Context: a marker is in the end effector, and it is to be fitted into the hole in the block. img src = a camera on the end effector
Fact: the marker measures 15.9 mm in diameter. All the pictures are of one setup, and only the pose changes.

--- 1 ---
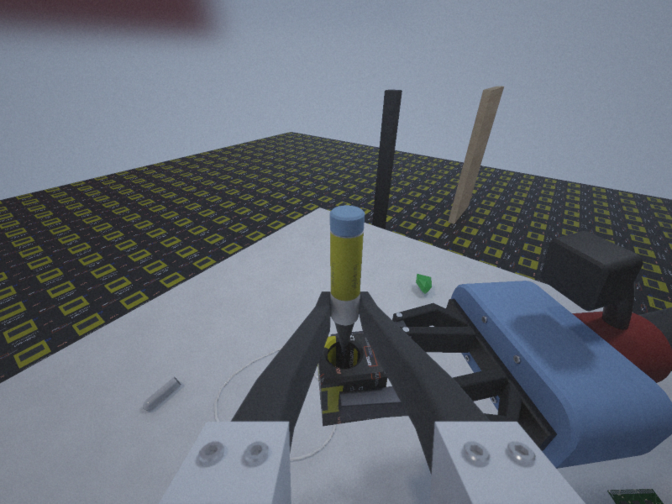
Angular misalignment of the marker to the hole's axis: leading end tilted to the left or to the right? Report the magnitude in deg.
0 deg

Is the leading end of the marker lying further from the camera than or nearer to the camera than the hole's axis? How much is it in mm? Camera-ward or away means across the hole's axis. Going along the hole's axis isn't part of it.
0 mm

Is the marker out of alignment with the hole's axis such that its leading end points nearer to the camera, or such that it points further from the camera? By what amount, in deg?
0 deg
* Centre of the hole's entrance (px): [343, 352]

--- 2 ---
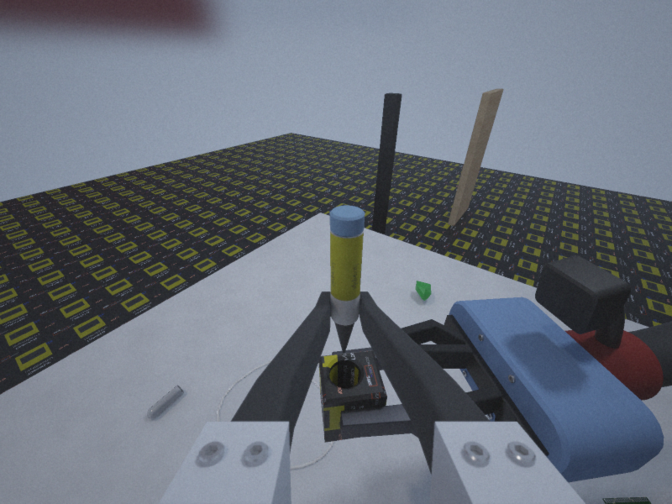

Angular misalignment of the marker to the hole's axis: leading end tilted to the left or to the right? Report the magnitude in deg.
0 deg

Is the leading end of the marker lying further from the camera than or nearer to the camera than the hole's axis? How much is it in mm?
Further, 2 mm

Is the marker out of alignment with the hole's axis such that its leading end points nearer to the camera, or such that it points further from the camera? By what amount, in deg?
0 deg
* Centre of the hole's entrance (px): [345, 371]

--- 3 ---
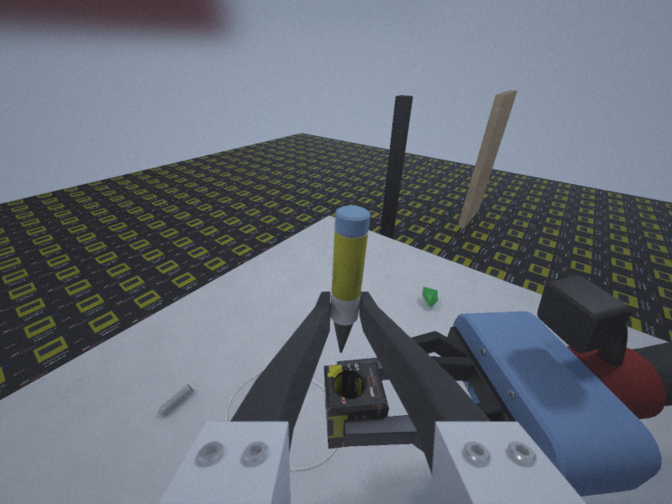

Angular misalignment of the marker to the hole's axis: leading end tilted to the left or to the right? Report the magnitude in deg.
Left, 3 deg

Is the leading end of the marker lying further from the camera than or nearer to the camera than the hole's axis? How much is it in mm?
Further, 1 mm

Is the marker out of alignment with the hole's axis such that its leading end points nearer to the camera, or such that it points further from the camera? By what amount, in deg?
0 deg
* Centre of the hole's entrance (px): [349, 381]

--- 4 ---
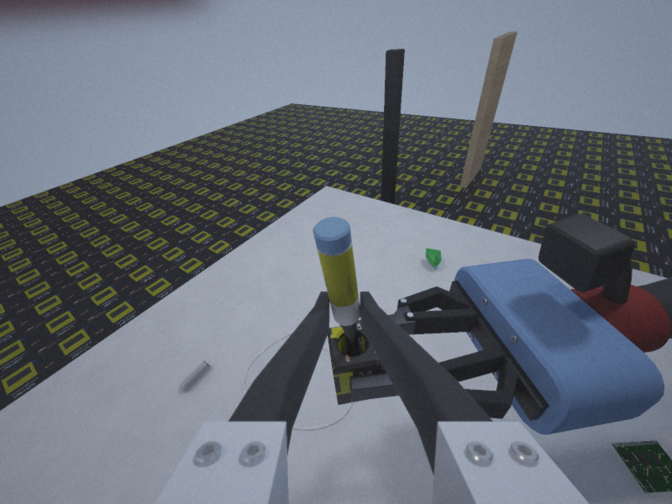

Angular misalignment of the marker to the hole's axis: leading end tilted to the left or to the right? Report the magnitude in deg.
Right, 3 deg

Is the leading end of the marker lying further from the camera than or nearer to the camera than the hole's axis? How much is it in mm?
Nearer, 6 mm

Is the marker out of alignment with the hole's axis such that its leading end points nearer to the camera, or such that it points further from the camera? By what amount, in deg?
Further, 6 deg
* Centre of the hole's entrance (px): [352, 341]

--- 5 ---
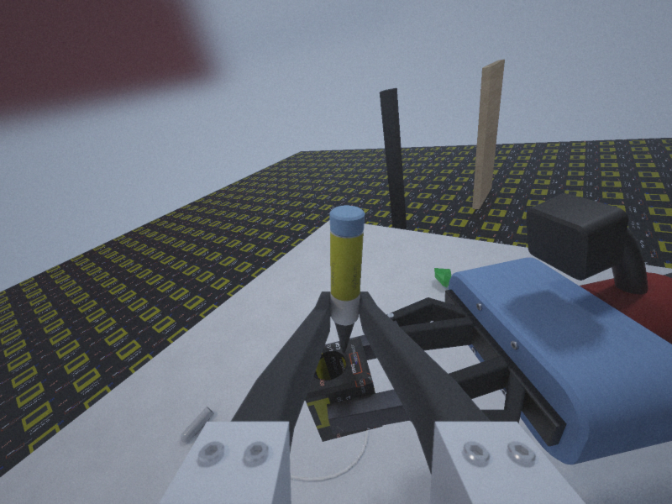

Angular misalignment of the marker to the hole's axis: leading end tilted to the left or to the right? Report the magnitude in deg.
Left, 11 deg

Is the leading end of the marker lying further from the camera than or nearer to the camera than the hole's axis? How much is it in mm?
Further, 4 mm

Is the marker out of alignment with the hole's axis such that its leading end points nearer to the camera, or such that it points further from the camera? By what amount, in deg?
Further, 5 deg
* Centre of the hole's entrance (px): [328, 362]

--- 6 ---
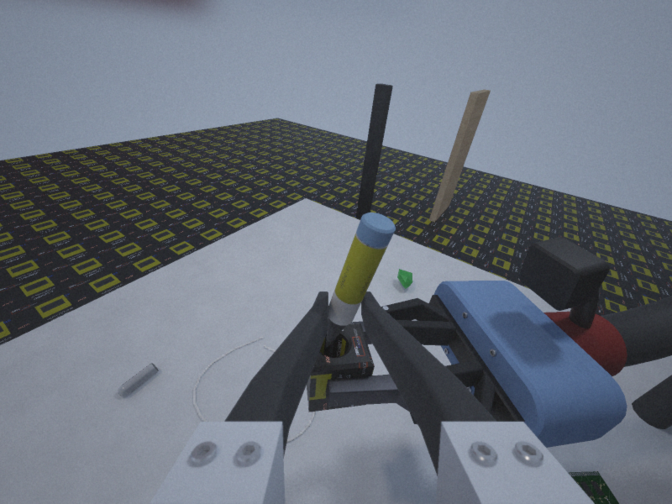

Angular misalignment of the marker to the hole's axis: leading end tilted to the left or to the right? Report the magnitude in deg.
Left, 11 deg

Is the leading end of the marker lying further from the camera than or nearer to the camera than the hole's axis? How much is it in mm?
Nearer, 4 mm

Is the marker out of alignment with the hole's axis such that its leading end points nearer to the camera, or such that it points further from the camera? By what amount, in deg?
Further, 3 deg
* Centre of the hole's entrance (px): [333, 342]

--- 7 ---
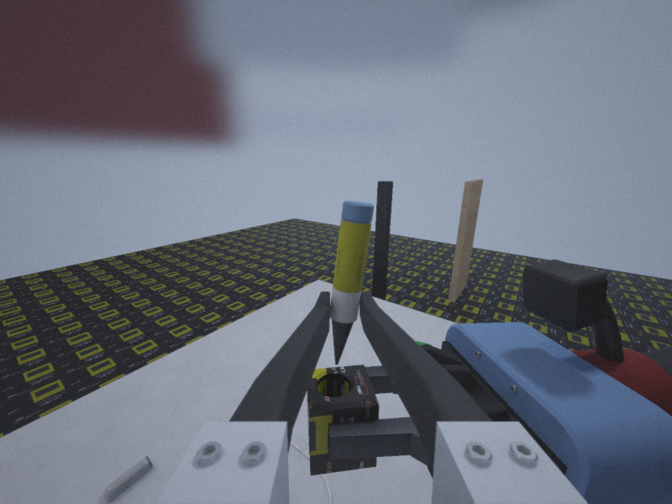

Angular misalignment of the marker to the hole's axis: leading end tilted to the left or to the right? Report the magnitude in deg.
Left, 7 deg

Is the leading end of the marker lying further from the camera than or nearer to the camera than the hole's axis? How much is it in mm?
Nearer, 2 mm

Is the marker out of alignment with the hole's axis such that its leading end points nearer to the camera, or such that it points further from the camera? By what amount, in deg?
0 deg
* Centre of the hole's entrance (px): [333, 382]

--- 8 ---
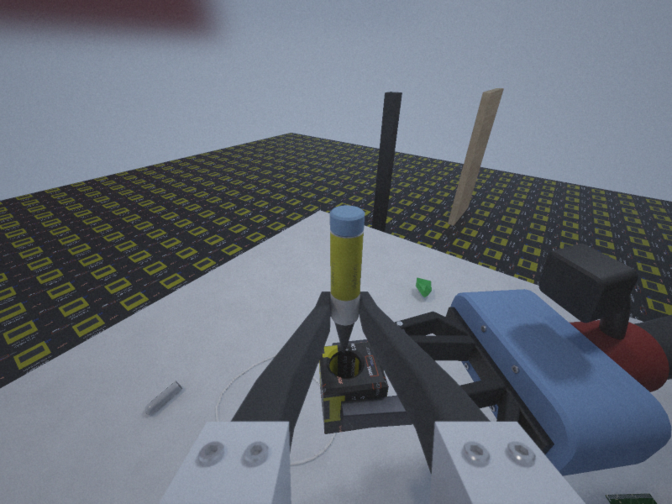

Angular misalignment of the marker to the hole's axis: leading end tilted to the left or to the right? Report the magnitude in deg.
0 deg

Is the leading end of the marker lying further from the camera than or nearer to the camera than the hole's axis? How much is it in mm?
Further, 1 mm

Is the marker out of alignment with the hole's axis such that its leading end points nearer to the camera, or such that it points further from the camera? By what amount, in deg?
0 deg
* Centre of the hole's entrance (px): [345, 361]
